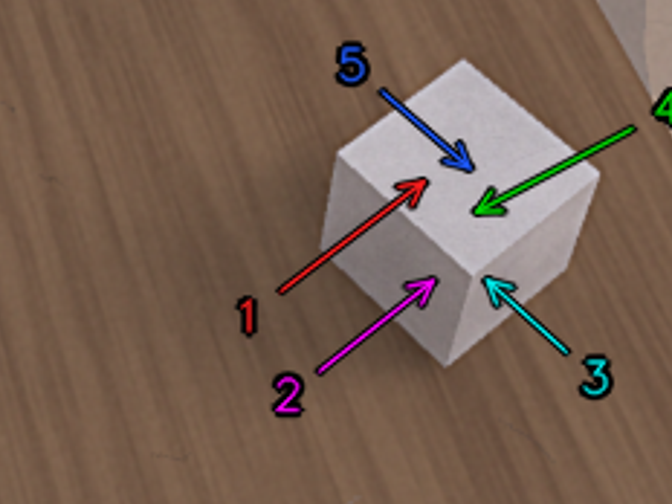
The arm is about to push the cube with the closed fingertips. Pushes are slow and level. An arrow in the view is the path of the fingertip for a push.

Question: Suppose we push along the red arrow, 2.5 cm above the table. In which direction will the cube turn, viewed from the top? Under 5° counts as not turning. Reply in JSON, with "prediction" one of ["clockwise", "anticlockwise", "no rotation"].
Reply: {"prediction": "clockwise"}
